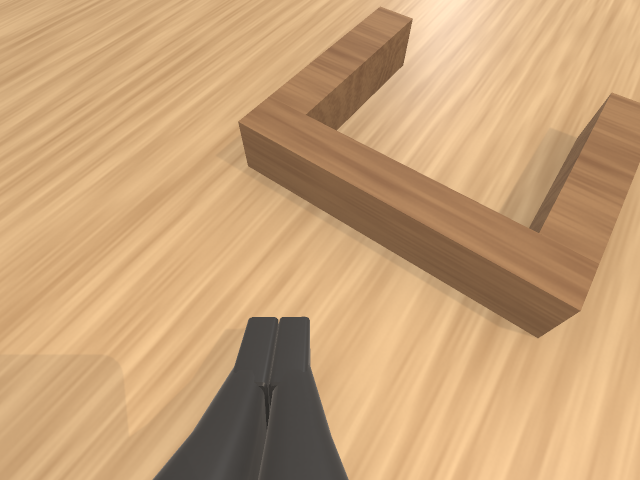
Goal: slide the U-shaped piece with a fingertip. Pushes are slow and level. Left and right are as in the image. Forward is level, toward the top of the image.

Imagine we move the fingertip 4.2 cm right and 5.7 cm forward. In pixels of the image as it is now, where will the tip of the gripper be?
(409, 183)

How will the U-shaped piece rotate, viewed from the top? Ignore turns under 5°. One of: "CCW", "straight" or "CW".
straight
